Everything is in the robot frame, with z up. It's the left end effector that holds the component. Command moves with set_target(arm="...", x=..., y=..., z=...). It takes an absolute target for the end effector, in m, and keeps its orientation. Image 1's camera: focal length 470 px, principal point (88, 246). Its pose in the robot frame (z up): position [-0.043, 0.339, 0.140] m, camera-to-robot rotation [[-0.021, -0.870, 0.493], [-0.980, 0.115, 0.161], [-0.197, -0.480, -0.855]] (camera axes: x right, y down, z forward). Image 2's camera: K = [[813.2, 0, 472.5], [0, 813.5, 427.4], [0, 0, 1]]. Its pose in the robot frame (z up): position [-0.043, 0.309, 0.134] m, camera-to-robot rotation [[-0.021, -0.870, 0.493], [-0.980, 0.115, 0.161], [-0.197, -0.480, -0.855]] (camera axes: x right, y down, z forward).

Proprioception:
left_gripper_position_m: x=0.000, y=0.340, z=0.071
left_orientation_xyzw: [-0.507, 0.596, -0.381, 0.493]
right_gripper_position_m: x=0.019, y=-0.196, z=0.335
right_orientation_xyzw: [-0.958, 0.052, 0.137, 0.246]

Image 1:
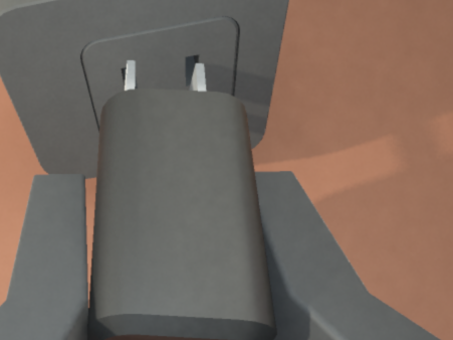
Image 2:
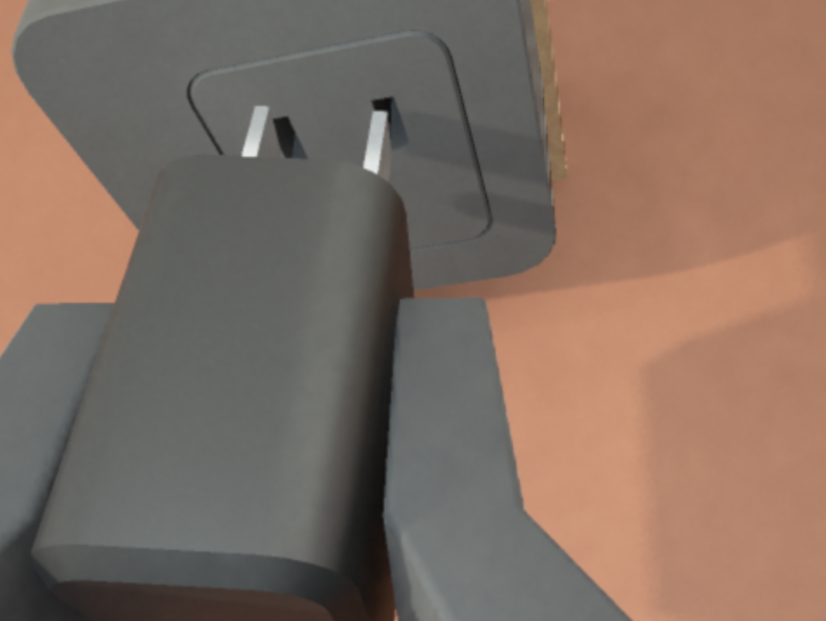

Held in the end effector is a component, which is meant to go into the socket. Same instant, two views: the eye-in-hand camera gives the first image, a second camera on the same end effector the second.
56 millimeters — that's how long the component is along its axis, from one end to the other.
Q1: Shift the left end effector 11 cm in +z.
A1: set_target(arm="left", x=0.000, y=0.340, z=0.181)
